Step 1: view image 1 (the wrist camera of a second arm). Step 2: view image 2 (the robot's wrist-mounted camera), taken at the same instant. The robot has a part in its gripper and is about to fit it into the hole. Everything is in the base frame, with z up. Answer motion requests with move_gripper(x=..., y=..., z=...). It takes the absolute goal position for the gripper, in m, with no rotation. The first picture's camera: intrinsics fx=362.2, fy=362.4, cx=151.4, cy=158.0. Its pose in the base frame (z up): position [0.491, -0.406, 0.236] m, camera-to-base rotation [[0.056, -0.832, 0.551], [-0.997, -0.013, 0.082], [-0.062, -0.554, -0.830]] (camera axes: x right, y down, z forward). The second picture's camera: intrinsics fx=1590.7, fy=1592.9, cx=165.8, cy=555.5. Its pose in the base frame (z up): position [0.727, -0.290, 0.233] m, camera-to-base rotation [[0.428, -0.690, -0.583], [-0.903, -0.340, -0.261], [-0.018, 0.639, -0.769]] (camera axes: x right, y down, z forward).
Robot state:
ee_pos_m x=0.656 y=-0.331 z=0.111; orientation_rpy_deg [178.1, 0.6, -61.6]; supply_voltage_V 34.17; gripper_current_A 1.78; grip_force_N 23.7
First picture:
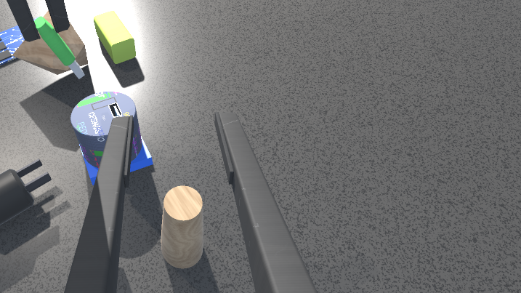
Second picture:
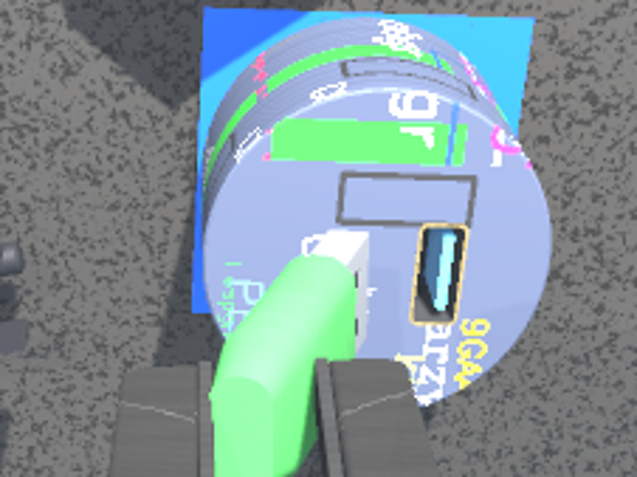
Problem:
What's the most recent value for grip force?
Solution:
23.7 N
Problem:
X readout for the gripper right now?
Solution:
0.656
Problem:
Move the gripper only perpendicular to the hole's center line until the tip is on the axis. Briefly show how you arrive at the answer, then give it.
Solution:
Now at x=0.656 y=-0.331 z=0.111
Move by x=-0.004 y=-0.018 z=0.001
x: 0.656 - 0.004 = 0.652
y: -0.331 - 0.018 = -0.349
z: 0.111 + 0.001 = 0.112
=> move_gripper(x=0.652, y=-0.349, z=0.112)
